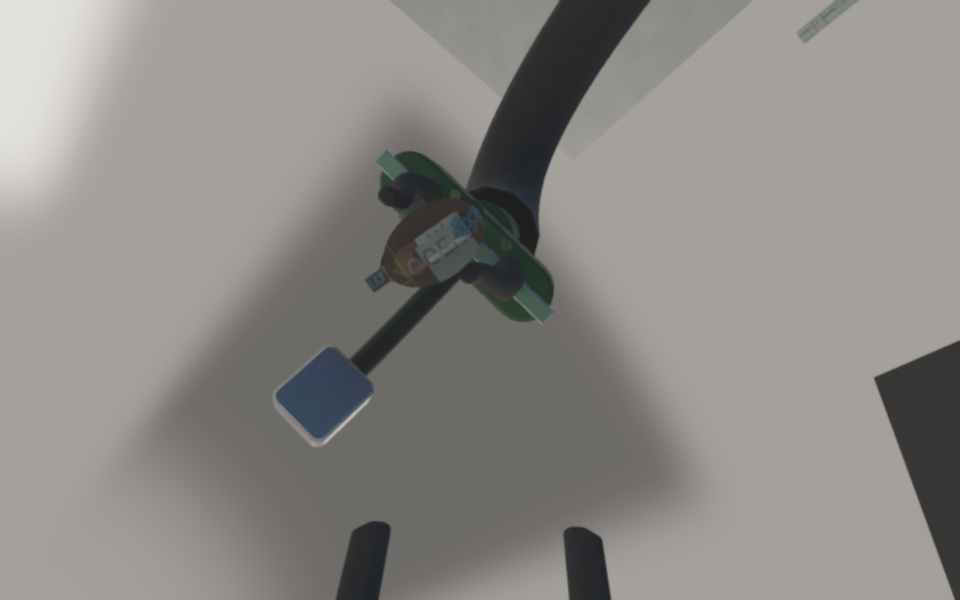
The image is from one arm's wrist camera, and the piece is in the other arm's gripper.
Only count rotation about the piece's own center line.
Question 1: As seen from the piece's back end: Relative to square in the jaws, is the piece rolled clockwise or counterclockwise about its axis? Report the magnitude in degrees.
11 deg counterclockwise
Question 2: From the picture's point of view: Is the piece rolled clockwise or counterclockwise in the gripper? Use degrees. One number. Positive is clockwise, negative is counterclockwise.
11
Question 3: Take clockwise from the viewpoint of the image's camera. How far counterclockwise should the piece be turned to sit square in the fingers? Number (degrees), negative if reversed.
11
